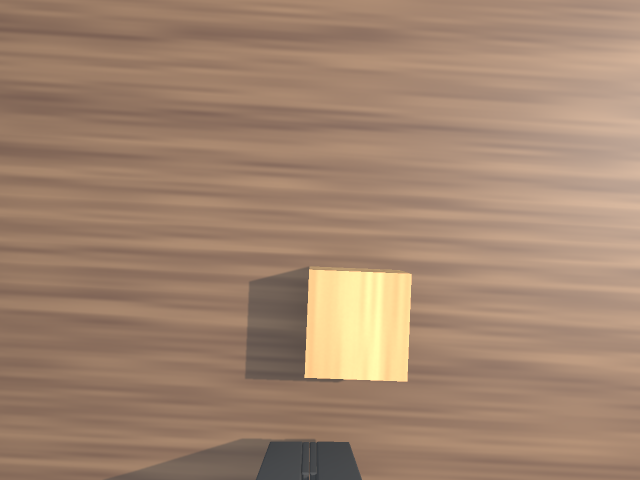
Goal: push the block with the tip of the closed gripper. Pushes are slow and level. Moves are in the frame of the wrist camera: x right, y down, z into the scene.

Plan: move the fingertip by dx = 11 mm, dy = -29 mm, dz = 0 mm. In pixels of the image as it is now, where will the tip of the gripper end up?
(345, 358)

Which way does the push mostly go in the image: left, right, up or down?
up

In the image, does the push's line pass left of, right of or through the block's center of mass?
Through it

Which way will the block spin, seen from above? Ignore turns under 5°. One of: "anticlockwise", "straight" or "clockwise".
straight
